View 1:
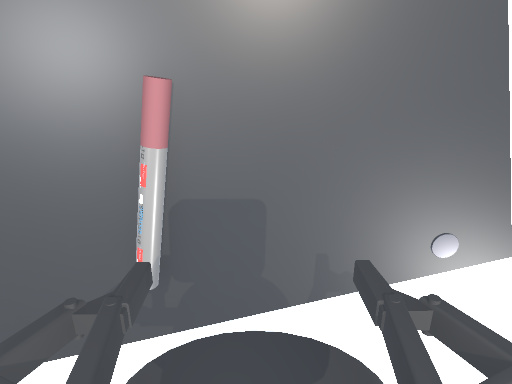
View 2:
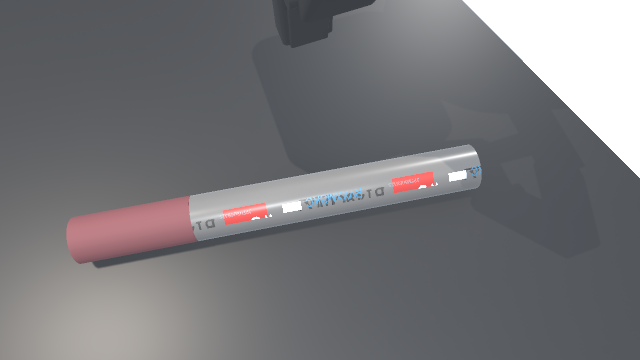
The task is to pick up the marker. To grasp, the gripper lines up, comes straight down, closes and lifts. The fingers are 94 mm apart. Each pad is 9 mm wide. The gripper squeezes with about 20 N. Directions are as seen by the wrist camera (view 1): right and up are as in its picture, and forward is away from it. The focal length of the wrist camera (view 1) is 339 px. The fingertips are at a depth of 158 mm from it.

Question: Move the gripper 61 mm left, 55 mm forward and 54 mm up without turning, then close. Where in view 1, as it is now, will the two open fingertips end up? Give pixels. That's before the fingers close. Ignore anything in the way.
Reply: (81, 165) and (231, 164)

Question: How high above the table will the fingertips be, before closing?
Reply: 8 mm

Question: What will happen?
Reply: It's held firmly, and lifts cleanly.
